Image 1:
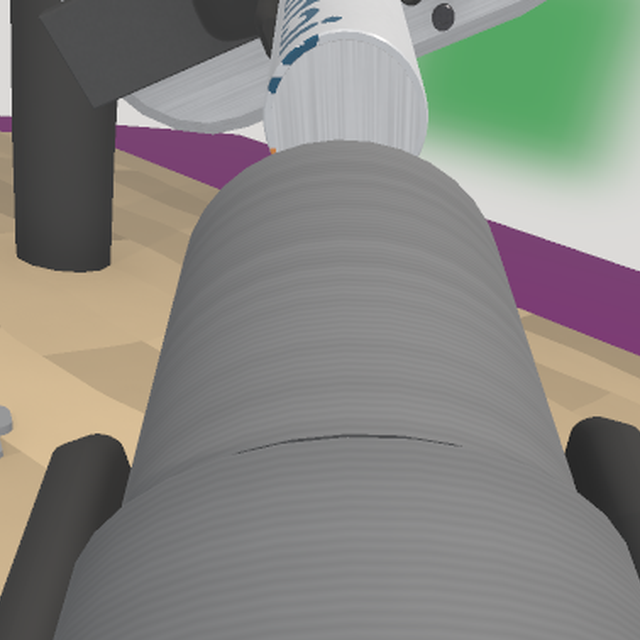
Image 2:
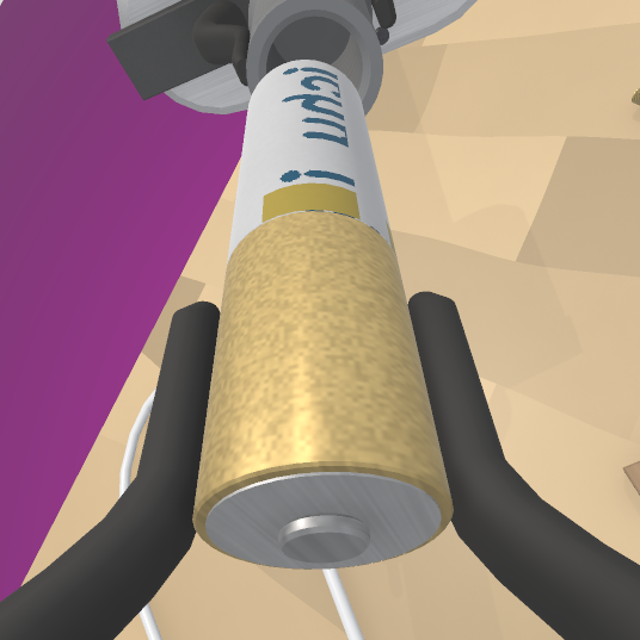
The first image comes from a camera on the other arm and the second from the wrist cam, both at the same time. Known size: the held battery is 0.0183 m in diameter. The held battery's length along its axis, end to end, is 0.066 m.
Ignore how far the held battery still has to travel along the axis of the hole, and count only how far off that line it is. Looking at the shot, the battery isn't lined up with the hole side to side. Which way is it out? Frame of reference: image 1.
Right

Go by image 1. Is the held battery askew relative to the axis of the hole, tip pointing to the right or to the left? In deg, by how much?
0 deg

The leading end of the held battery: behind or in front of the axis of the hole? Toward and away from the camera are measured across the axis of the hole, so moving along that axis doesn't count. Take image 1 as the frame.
in front
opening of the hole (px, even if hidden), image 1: (342, 302)
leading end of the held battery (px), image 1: (346, 124)
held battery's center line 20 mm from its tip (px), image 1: (342, 64)
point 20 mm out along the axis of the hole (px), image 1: (339, 197)
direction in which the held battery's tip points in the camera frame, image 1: [0.03, 0.74, -0.67]
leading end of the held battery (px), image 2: (305, 121)
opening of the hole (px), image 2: (314, 74)
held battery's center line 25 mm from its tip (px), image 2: (309, 211)
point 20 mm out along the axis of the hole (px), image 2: (318, 118)
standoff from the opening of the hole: 29 mm
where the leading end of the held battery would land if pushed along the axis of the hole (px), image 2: (302, 56)
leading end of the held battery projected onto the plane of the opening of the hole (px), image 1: (353, 261)

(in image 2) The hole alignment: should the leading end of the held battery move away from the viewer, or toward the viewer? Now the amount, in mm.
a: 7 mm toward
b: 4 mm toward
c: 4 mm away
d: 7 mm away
c

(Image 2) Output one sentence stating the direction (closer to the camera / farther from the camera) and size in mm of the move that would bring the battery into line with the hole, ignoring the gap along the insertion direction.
Move it 4 mm farther from the camera.
